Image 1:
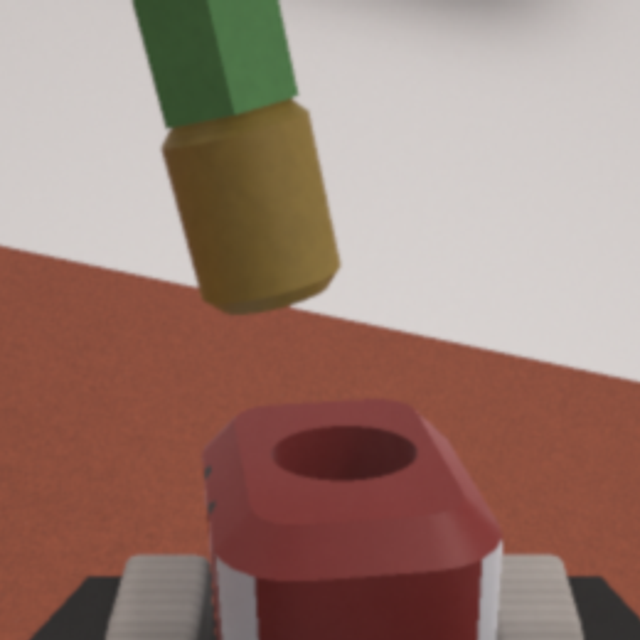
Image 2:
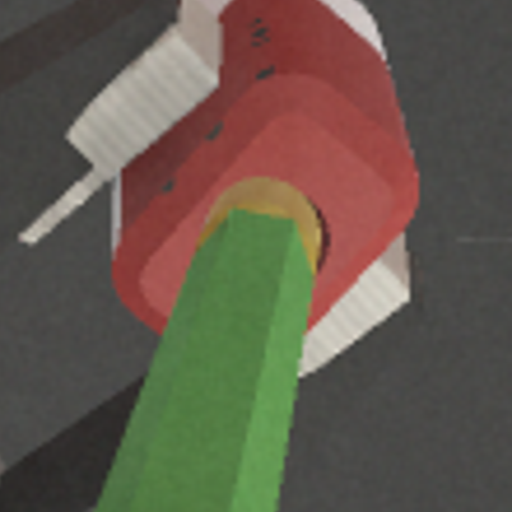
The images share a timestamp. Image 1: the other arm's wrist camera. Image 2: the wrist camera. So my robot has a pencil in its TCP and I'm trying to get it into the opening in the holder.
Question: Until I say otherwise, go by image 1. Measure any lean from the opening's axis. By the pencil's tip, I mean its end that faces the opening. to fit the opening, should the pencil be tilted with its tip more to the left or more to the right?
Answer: left

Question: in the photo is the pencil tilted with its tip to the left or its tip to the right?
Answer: right

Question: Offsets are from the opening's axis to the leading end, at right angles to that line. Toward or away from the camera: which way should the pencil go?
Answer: Toward the camera

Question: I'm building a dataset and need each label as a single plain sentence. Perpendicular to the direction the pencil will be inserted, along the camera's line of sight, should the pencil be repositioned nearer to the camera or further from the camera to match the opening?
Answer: It should be repositioned nearer to the camera.

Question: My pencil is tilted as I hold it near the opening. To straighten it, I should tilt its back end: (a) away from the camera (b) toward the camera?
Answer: b

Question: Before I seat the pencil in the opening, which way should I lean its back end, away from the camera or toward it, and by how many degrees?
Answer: Toward the camera, by 2.1 degrees.

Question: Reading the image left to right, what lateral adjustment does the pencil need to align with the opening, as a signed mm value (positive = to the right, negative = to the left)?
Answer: +4 mm

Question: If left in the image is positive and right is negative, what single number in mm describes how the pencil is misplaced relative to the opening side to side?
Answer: +4 mm
